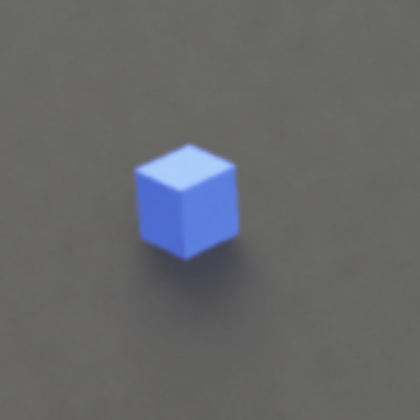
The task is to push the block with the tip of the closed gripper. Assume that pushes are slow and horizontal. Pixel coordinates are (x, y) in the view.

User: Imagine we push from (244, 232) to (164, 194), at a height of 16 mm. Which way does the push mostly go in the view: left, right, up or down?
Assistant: left

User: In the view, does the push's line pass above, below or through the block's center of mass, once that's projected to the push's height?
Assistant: Below it

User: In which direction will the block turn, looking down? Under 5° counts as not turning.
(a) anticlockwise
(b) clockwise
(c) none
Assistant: b
